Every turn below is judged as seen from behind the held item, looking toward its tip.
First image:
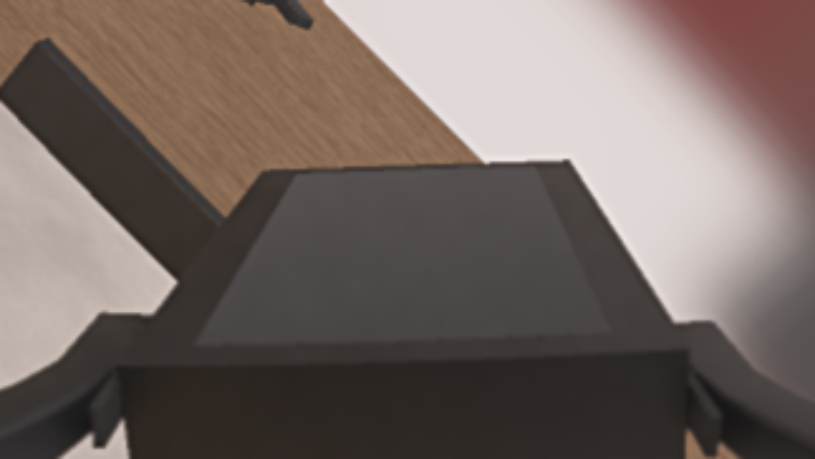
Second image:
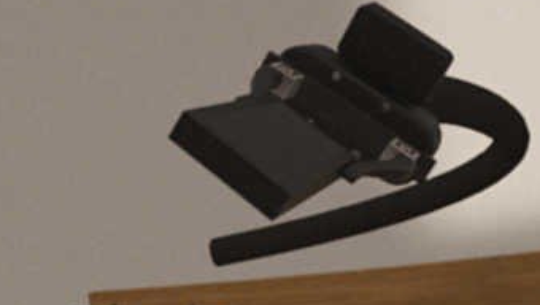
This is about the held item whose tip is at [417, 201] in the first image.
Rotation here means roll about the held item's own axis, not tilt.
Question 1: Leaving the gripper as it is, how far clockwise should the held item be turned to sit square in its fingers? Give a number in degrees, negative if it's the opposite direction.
+3.1
